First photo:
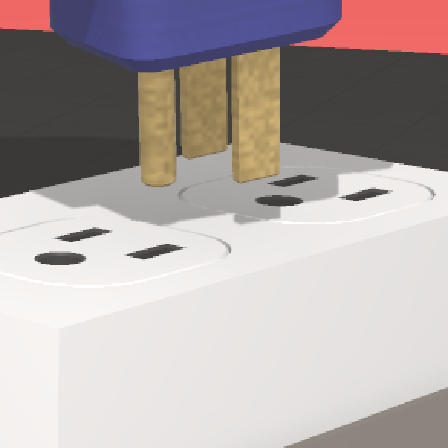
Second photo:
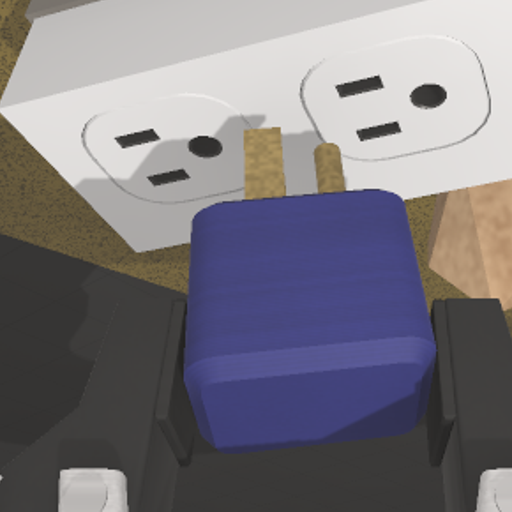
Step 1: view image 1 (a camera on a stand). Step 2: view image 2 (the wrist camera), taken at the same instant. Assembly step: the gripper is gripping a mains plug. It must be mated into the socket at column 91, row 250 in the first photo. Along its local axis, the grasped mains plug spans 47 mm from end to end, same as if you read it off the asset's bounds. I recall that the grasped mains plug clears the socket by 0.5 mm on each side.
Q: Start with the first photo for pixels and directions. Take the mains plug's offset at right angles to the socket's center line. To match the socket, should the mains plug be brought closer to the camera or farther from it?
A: Closer
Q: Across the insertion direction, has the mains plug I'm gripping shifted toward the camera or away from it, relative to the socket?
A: It has shifted away from the camera.
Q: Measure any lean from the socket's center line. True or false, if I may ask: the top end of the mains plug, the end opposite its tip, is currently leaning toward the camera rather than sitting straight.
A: True
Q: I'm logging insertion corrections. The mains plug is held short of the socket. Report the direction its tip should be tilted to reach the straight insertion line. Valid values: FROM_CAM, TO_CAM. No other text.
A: TO_CAM
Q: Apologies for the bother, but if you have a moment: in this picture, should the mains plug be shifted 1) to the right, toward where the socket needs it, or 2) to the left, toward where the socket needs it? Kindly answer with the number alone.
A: 2
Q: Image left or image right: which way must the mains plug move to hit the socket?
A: Image left
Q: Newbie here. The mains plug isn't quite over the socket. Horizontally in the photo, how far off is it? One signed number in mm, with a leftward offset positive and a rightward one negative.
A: -13.5 mm
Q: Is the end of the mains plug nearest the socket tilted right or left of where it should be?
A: right
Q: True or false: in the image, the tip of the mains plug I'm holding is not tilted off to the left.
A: True
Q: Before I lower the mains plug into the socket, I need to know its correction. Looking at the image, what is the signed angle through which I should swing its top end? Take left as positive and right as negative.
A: -2°
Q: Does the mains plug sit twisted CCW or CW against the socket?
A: It sits twisted 18° CW.
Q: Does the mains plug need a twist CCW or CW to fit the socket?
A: It needs an 18° twist CCW.
